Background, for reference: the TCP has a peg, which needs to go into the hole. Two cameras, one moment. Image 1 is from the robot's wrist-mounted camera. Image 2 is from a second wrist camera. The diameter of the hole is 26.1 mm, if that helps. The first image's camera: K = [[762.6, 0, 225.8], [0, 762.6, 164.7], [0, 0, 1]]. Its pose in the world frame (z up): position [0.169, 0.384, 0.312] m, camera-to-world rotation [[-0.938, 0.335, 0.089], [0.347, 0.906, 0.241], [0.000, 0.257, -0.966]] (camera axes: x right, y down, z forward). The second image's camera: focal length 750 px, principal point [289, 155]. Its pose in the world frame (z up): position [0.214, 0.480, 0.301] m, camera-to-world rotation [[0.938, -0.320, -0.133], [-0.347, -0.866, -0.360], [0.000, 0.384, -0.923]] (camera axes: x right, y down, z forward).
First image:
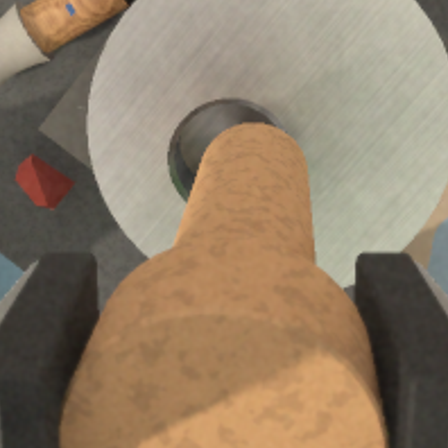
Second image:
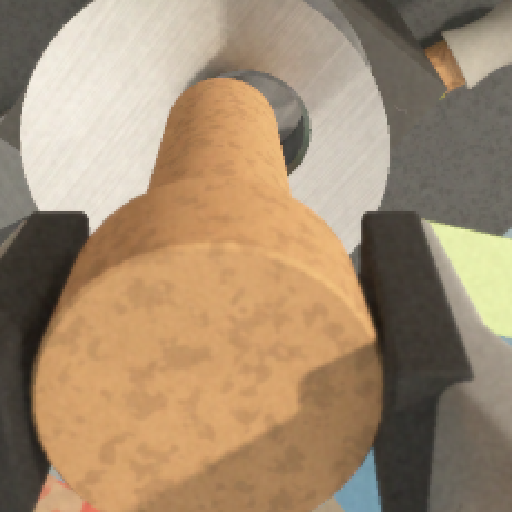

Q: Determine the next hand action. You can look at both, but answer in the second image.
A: Swing the peg's tail end 3 deg left and 4 deg away from the camera, pivoting on its tip. Shift the peg 5.6 mm right and 0.9 mm away from the camera. Then push it straight in.

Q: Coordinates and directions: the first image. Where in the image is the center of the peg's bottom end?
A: [253, 175]

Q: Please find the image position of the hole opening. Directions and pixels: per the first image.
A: [230, 160]

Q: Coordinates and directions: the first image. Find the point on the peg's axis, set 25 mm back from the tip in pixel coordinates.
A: [248, 217]

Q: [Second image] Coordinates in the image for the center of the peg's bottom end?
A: [222, 131]

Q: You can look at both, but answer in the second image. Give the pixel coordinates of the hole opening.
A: [247, 131]

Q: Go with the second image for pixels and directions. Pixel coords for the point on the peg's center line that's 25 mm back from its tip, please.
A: [220, 171]

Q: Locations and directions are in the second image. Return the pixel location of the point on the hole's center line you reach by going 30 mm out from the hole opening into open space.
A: [239, 187]

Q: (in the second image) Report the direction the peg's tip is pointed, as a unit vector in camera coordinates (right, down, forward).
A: [-0.07, -0.33, 0.94]

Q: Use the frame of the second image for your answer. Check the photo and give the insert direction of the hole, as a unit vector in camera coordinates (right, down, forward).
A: [0.00, -0.38, 0.92]

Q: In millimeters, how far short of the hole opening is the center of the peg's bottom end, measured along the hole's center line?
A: 5.5 mm

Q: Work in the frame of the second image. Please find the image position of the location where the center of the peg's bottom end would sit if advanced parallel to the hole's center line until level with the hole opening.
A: [224, 123]

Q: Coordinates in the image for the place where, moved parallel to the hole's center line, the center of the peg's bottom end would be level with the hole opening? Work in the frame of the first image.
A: [253, 168]
